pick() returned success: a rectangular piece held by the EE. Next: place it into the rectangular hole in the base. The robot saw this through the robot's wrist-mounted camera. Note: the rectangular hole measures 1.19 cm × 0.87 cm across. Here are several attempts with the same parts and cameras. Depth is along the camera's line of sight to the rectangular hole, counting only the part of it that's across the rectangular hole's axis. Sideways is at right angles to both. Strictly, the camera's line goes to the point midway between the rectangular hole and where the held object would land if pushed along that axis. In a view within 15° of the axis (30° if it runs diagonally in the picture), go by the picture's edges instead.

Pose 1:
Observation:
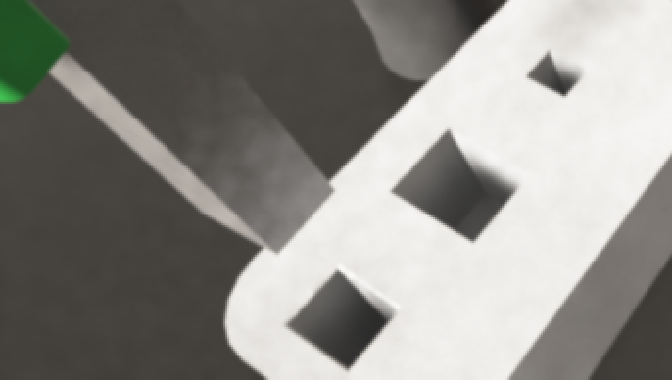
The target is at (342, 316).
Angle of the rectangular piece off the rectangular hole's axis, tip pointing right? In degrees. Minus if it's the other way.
0.0

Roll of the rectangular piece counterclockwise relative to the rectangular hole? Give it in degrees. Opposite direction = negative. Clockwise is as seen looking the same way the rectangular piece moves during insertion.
3.4
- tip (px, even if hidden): (272, 203)

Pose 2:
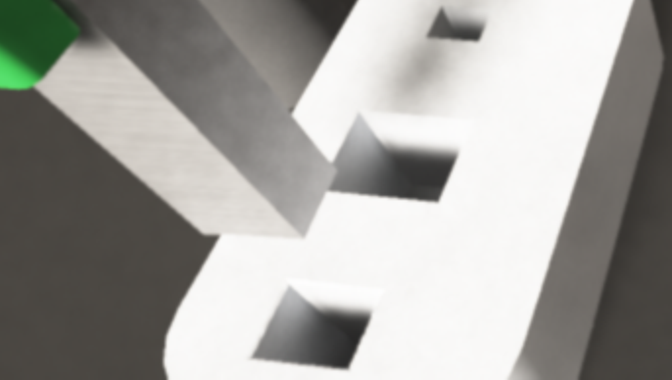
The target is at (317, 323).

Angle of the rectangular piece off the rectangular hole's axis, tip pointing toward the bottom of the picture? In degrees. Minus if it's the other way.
0.0

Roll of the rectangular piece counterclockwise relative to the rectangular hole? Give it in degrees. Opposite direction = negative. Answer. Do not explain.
2.4

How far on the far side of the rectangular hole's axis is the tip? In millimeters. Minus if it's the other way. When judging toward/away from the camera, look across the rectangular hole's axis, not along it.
6
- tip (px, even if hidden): (274, 203)

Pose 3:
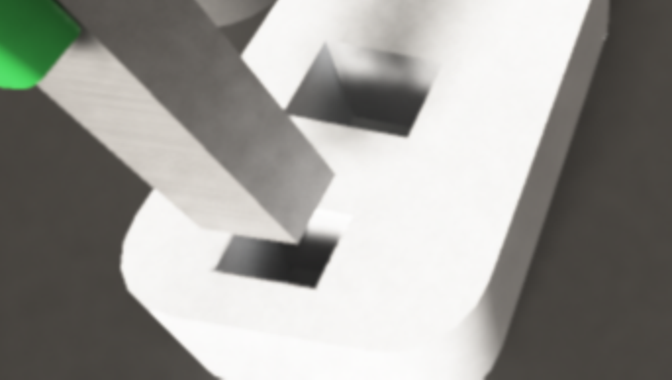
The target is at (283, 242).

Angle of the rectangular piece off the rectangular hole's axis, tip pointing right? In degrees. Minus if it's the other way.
7.1

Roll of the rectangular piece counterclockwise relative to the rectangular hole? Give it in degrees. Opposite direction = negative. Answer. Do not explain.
-2.1

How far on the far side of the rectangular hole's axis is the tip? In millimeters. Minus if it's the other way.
-1
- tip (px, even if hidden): (272, 203)

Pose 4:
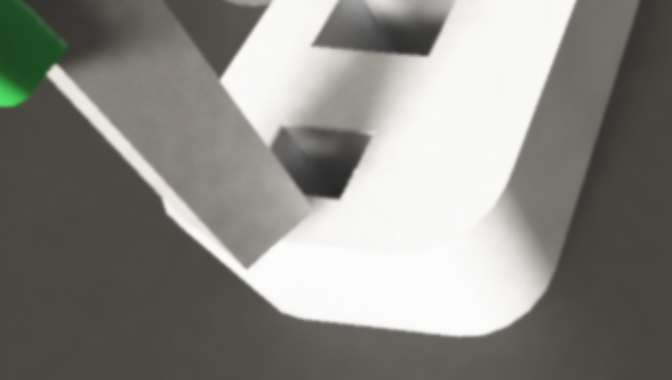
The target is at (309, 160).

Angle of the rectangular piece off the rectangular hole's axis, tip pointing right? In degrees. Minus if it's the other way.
-3.2

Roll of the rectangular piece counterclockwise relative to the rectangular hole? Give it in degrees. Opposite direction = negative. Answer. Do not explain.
-25.3

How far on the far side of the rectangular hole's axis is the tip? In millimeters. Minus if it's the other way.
-5
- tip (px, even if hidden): (250, 216)

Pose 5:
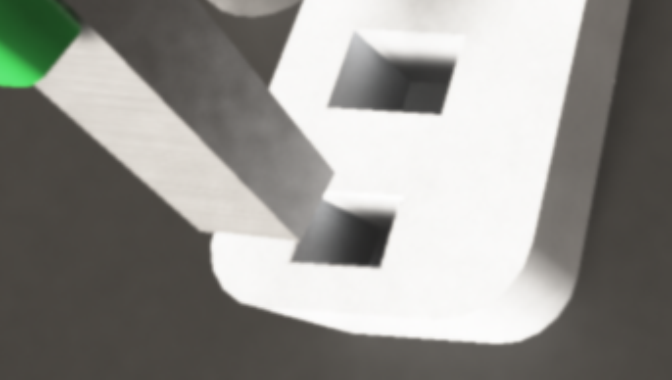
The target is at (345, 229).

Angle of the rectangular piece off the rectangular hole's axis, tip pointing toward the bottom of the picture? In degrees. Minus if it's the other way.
11.6

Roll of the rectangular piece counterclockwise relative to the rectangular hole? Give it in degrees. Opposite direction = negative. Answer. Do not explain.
-2.5

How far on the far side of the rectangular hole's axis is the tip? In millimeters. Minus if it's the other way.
-2
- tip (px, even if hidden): (272, 203)

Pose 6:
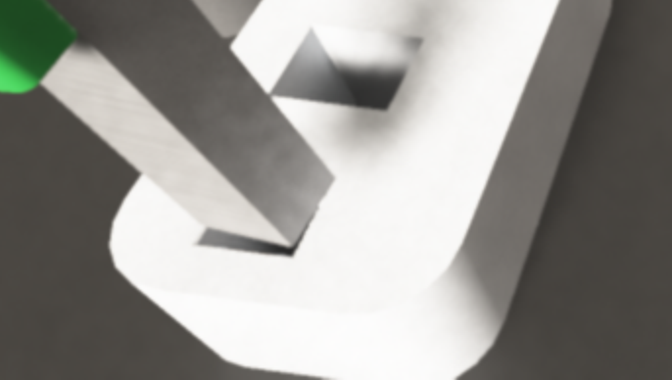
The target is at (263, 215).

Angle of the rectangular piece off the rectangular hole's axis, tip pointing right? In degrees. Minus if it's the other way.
2.4

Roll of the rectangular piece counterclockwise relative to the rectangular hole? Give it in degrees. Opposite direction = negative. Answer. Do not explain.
-6.3

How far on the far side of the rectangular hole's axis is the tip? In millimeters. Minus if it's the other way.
-7
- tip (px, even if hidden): (272, 203)
